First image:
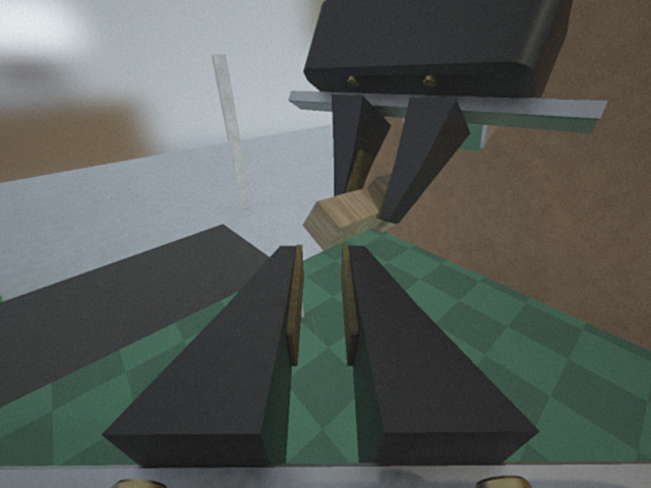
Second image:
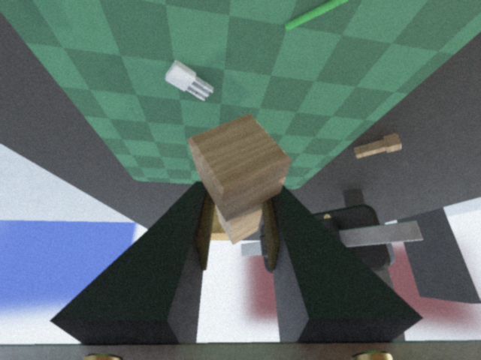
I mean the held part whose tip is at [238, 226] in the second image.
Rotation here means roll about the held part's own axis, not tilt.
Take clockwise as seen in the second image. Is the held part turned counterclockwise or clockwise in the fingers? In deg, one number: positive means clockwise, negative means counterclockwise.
-30
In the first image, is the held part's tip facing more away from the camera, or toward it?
Toward
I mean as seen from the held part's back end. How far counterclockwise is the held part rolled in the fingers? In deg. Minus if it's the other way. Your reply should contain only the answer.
+30
